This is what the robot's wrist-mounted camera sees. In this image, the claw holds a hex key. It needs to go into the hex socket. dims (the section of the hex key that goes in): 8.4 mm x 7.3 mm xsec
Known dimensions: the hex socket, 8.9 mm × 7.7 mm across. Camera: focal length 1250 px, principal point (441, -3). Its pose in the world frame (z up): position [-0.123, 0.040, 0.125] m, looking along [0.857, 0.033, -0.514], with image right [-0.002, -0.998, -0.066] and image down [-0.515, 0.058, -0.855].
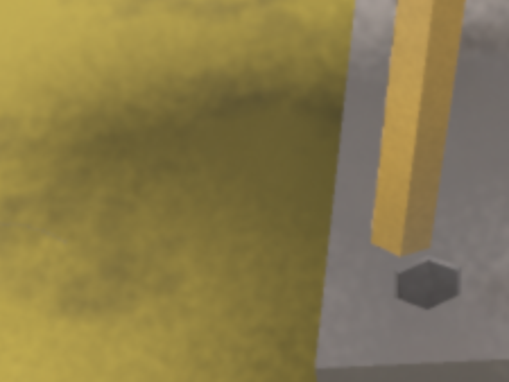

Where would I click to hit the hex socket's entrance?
(427, 281)
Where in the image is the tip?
(400, 237)
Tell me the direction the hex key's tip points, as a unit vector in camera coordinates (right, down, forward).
[-0.11, 0.86, 0.50]
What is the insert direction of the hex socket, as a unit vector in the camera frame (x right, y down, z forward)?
[0.07, 0.86, 0.51]
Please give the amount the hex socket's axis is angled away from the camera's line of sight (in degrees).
46
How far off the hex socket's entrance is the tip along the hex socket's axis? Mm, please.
8.3 mm
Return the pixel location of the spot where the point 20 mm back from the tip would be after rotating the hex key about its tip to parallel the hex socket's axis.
(386, 106)
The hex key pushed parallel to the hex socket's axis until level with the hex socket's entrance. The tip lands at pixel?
(406, 286)
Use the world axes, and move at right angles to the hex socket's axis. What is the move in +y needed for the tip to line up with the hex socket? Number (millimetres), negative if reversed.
-2.8
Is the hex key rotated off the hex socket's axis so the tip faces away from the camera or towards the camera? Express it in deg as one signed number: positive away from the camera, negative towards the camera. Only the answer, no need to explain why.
0
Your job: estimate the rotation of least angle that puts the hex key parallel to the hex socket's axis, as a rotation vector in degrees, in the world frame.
[-10, -1, 0]
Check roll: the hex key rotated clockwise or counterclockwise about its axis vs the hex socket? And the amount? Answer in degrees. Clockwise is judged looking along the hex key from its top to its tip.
0°
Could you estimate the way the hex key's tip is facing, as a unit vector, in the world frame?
[-0.02, 0.18, -0.98]
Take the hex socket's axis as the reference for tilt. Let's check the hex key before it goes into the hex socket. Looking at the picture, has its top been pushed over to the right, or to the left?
Right
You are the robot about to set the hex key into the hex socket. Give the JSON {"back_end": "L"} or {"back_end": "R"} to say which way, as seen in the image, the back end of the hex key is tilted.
{"back_end": "R"}
